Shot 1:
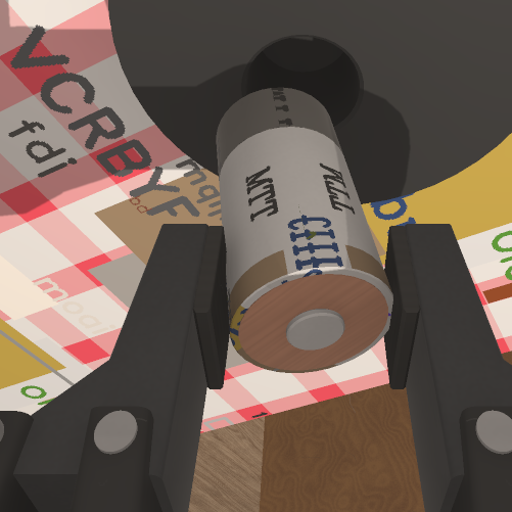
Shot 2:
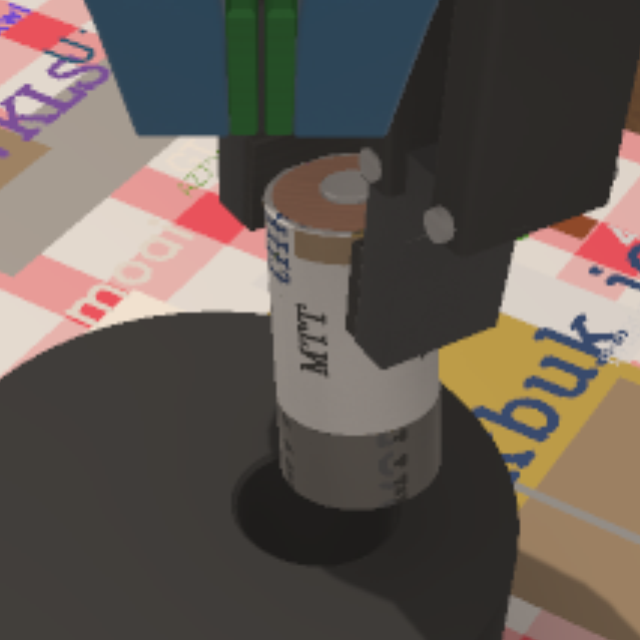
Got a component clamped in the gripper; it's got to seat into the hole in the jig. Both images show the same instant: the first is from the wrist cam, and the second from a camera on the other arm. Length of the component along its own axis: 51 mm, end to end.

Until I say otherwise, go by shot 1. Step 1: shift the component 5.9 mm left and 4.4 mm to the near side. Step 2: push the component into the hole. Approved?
Not yet. That move goes the wrong way. Tilt the component's tail end 9.5 degrees left, pivoting on its leading end. Move the component 5.9 mm right and 4.4 mm to the near side. Then guide it straight in.
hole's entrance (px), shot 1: (302, 90)
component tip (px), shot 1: (275, 136)
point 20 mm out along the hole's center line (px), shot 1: (302, 141)
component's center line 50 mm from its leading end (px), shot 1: (314, 326)
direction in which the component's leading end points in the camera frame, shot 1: [-0.17, -0.59, 0.79]
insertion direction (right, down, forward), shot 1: [0.00, -0.60, 0.80]
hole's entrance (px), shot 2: (316, 504)
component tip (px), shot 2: (360, 463)
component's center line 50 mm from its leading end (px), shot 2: (350, 191)
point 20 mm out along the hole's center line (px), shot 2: (321, 417)
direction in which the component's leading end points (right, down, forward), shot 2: [0.06, 0.81, 0.59]
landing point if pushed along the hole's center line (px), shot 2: (355, 517)
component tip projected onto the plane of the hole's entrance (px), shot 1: (277, 105)
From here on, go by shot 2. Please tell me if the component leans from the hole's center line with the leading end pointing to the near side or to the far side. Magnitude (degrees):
near side, 7.8 degrees
